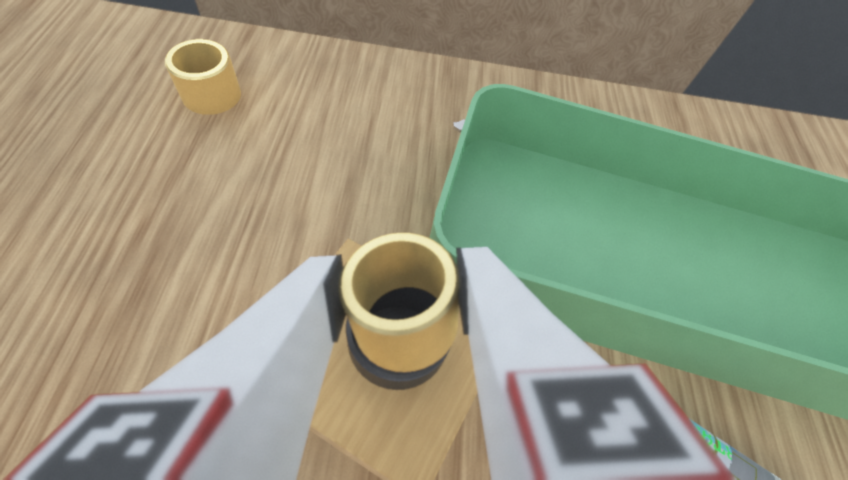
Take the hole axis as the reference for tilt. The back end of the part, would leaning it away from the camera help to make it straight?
No

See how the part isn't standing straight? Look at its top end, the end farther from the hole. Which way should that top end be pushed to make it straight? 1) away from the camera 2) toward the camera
2

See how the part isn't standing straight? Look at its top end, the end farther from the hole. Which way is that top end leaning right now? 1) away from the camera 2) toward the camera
1

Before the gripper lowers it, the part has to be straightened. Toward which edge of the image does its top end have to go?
Right

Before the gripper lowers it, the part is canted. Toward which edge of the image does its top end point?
Left

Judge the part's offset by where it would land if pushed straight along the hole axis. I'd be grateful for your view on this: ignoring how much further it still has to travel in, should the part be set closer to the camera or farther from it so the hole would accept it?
farther

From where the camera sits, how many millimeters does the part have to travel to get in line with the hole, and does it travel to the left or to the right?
1 mm, to the left
